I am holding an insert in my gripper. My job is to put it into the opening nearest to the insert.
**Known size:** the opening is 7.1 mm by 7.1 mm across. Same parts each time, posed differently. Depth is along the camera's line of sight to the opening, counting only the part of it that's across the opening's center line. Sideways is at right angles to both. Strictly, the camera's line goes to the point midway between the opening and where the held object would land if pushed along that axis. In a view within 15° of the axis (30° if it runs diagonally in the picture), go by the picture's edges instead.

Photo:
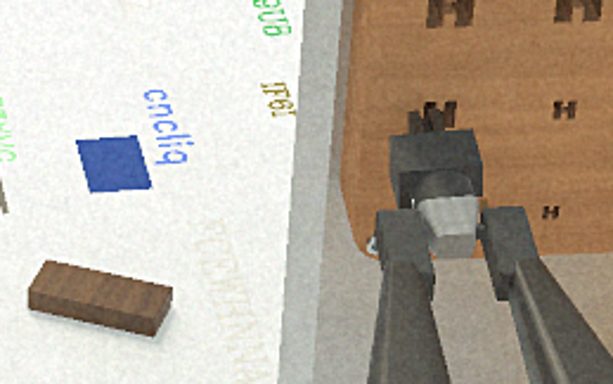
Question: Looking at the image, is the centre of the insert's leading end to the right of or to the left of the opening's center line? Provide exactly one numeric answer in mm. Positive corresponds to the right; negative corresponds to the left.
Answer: -4

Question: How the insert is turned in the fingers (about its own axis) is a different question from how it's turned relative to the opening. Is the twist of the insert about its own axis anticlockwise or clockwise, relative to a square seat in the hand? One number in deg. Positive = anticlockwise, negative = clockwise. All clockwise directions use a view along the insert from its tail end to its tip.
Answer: 4

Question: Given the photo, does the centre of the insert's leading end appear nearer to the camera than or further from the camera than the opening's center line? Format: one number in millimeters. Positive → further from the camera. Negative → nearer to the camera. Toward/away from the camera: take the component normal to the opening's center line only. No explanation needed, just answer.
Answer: -2

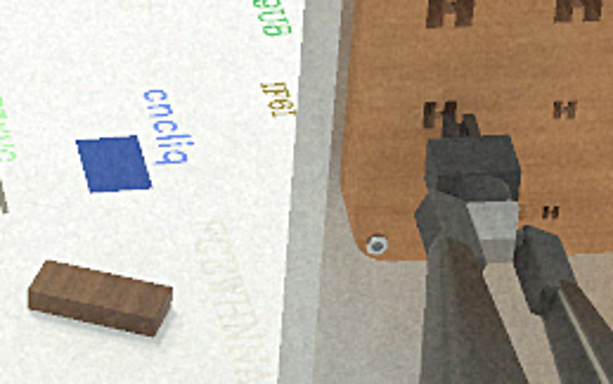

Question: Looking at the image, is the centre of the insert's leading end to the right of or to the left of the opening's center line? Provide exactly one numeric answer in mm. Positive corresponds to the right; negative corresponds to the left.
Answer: 3

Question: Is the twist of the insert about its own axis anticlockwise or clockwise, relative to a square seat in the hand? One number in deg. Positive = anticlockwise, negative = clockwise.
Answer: 27

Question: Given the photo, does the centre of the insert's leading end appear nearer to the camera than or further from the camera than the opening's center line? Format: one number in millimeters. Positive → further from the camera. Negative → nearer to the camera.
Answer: 3

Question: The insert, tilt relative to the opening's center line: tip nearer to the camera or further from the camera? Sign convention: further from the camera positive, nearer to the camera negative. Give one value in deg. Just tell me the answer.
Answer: 0

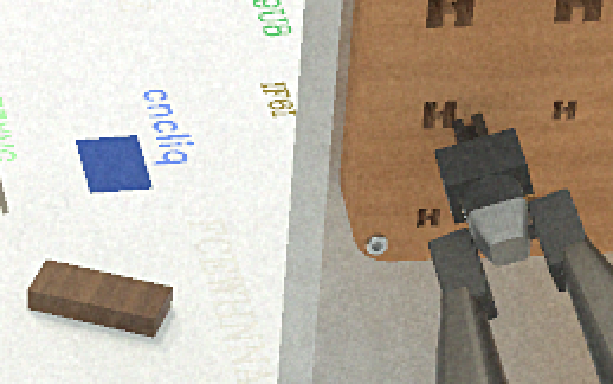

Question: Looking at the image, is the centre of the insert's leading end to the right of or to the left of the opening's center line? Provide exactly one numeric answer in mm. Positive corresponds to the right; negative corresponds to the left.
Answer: 5

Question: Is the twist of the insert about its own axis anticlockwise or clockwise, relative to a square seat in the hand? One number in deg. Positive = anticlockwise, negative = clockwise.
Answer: -8

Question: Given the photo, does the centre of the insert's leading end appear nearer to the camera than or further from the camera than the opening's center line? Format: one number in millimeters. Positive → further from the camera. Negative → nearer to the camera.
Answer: 6

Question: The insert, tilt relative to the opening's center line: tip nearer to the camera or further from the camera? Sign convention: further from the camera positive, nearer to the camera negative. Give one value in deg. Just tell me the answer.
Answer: 0
